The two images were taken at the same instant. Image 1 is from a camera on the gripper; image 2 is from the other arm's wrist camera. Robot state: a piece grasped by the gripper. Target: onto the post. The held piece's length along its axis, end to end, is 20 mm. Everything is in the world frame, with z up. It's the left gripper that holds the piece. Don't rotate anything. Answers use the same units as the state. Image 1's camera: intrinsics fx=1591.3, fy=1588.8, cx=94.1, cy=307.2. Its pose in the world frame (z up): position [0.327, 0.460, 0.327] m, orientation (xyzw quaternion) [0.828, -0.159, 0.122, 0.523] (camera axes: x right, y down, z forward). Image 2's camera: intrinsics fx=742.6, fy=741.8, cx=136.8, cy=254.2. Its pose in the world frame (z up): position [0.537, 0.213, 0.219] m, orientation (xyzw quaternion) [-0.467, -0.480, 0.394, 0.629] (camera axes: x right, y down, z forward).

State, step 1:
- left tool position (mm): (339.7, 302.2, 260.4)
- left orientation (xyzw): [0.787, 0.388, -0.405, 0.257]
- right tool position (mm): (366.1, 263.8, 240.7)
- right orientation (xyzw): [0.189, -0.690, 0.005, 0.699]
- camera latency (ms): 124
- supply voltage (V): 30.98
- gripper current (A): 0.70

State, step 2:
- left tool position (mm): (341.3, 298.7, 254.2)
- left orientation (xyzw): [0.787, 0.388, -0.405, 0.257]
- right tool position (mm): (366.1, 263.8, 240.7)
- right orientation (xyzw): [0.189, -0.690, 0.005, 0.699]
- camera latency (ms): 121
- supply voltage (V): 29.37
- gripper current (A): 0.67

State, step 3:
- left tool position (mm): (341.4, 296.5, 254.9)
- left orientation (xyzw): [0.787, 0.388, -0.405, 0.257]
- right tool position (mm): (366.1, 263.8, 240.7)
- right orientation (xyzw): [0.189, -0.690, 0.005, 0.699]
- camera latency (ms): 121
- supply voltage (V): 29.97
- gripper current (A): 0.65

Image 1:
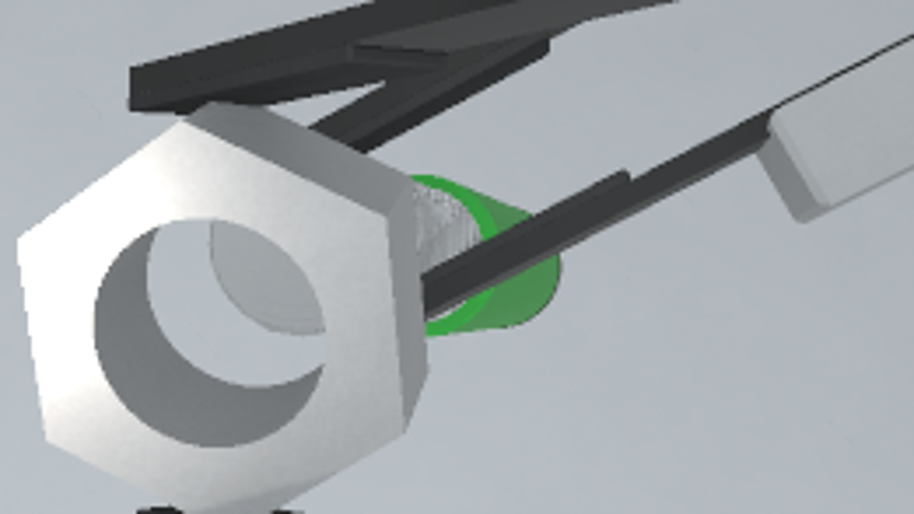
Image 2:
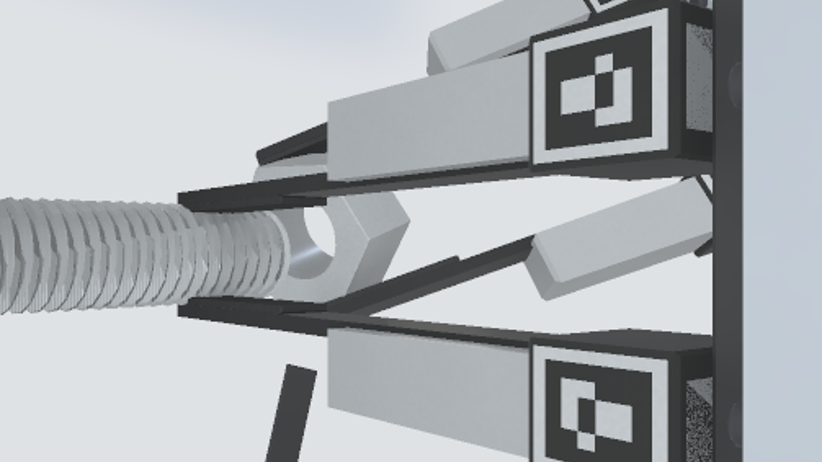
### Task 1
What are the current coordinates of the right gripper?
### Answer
(366.1, 263.8, 240.7)

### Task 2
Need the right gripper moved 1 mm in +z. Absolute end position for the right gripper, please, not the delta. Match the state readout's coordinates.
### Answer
(366.1, 263.8, 241.7)

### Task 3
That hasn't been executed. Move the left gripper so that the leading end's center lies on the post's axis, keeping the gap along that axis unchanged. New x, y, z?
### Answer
(344.2, 298.9, 250.7)
